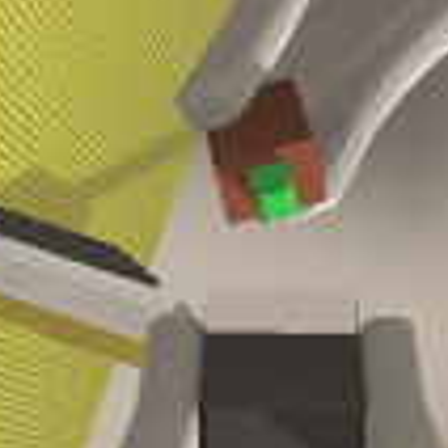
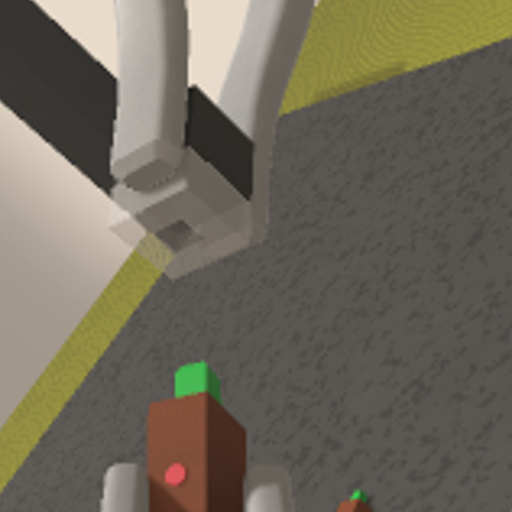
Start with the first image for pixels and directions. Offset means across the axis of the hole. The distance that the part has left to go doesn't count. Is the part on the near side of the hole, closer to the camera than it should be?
Yes
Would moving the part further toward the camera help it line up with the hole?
No
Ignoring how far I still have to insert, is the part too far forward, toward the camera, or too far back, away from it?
It's too far forward.
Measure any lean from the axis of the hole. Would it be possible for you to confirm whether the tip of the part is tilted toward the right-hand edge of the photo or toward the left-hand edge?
It is tilted toward the right-hand edge.
